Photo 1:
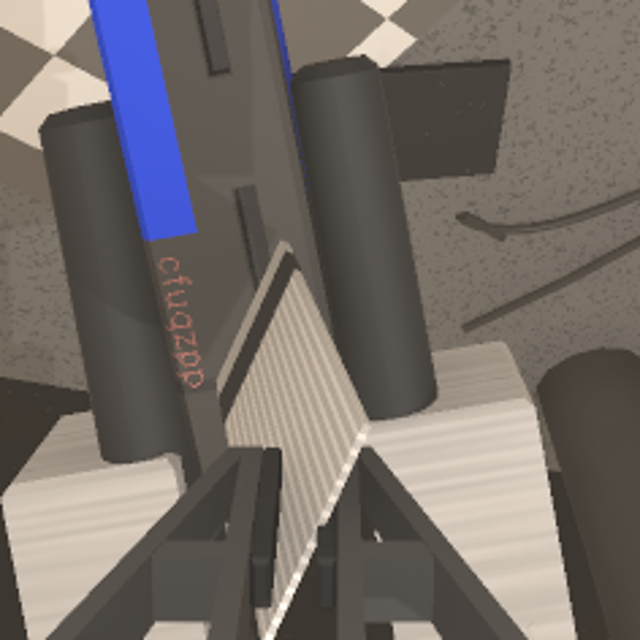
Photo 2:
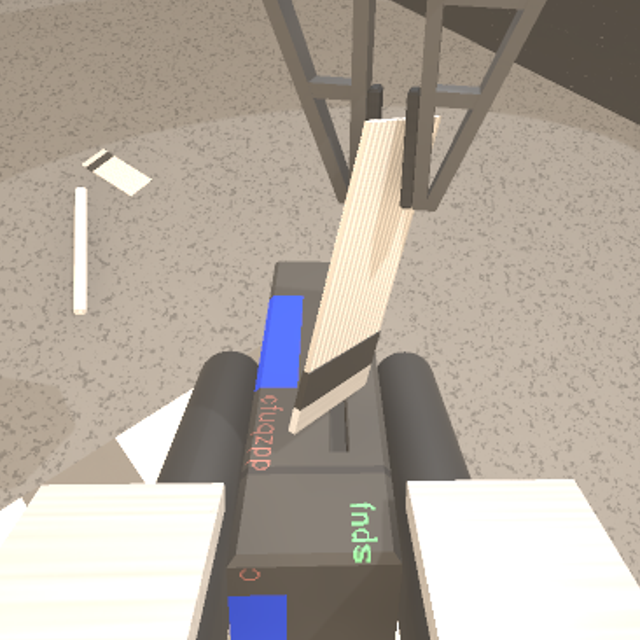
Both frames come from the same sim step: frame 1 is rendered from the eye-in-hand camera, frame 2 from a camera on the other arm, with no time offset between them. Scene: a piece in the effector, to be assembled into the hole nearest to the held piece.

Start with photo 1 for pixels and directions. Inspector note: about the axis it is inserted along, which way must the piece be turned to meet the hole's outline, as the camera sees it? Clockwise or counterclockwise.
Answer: counterclockwise
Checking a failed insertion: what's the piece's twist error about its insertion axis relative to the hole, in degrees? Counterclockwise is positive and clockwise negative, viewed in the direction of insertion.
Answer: -36°
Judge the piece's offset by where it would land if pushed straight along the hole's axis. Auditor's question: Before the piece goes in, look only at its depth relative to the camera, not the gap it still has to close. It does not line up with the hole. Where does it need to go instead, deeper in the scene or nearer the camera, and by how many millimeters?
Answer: Nearer the camera, 4.4 mm
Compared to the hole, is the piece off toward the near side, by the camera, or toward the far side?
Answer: Toward the far side, 4.4 mm.
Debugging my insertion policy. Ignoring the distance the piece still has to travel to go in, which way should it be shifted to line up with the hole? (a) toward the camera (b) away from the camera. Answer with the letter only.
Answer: a
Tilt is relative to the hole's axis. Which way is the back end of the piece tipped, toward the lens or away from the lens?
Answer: Toward the lens
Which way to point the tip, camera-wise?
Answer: Toward the camera.
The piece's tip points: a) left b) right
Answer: a
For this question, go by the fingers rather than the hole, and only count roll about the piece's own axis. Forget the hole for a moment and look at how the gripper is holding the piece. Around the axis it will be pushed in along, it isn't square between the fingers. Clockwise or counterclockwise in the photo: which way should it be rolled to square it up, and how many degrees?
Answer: counterclockwise, 25 degrees
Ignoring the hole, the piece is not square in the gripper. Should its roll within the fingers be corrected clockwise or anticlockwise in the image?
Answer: Anticlockwise
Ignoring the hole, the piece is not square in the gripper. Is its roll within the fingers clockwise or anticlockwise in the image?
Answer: Clockwise
